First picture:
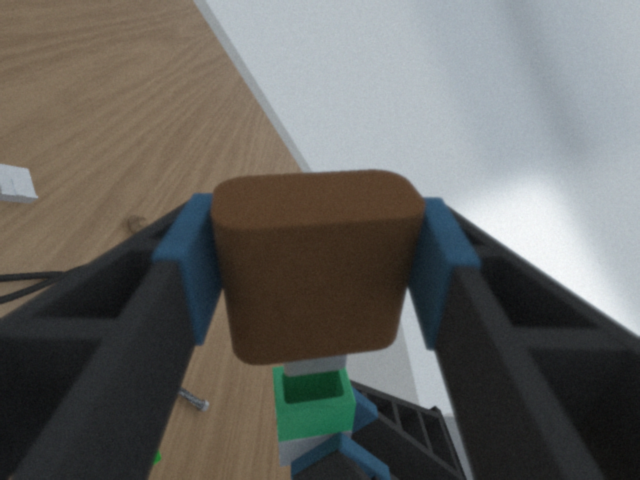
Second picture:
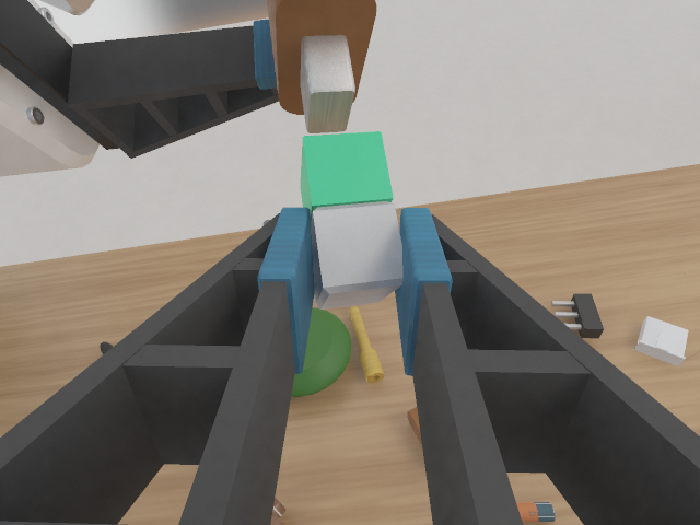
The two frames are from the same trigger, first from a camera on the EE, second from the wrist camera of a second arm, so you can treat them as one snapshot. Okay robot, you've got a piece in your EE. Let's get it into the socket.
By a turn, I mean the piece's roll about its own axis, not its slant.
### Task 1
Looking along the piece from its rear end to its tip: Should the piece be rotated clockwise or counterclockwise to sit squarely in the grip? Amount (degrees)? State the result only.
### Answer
10.8 degrees clockwise
